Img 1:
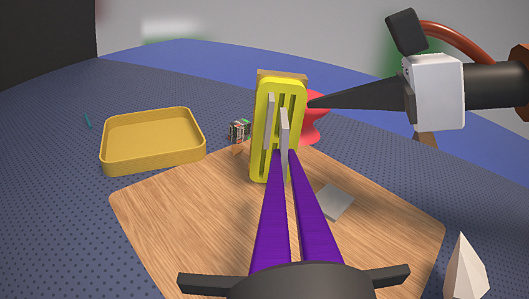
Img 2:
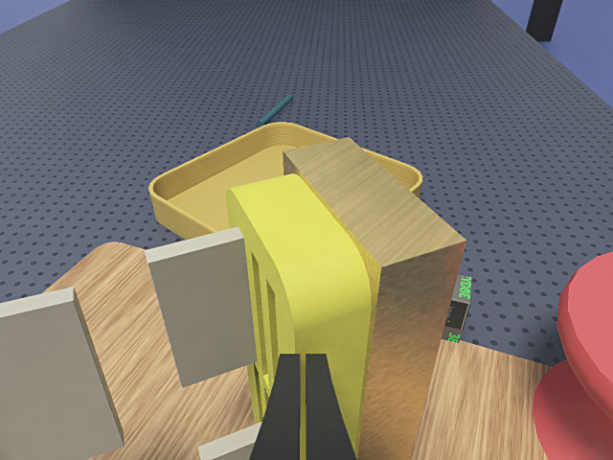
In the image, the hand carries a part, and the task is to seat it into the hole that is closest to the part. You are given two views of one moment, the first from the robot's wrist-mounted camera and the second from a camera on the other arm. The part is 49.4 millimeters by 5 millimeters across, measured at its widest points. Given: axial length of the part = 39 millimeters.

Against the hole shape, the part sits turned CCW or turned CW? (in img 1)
CCW
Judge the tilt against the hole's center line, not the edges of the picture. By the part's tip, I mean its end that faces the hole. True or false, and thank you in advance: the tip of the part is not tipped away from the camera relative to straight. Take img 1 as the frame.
False
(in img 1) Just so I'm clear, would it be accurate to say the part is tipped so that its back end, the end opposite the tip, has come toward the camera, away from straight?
Yes
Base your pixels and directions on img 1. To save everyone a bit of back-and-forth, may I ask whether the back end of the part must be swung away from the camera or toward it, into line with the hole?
Away
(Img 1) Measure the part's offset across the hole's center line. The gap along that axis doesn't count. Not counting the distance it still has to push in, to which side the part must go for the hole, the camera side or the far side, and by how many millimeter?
To the far side, 1.8 mm.
